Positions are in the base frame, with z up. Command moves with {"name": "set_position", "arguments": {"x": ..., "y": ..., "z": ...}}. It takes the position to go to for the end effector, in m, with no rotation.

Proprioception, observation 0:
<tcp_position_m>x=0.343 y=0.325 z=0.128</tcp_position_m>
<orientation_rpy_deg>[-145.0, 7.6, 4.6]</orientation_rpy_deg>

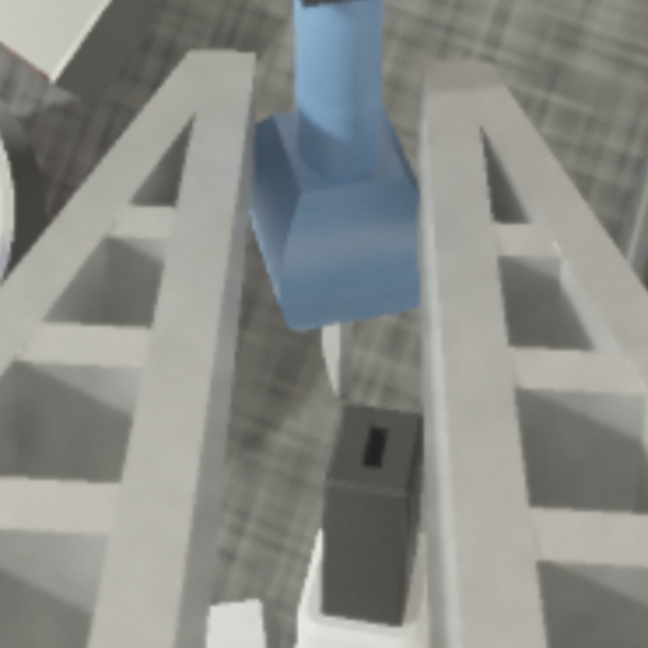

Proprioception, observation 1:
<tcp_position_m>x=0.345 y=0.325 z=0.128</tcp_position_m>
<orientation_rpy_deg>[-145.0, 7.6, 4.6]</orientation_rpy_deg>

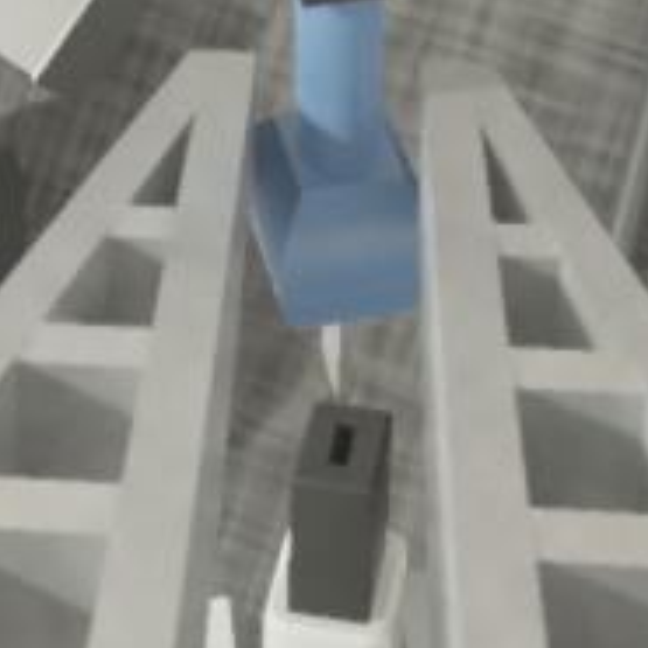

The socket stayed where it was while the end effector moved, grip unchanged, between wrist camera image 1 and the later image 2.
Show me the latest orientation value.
[-145.0, 7.6, 4.6]

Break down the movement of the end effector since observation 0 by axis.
x=0.002 y=0.000 z=0.000
